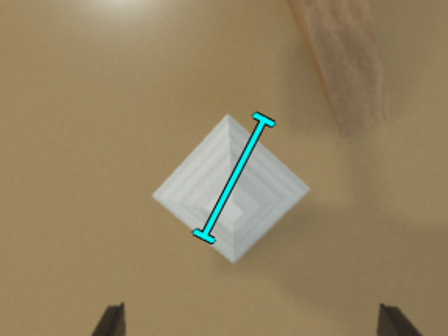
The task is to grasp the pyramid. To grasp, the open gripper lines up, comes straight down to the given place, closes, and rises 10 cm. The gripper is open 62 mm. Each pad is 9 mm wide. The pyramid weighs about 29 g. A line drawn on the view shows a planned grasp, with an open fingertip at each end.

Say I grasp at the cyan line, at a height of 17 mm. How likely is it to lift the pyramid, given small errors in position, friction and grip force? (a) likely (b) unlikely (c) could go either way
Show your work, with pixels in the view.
Open fingertips: [203, 236] and [263, 119]
Way in: clear.
The fingers overlap it by 10 mm from their tips.
They meet a corner or a slope.
That's too steep for friction to hold.
Answer: b
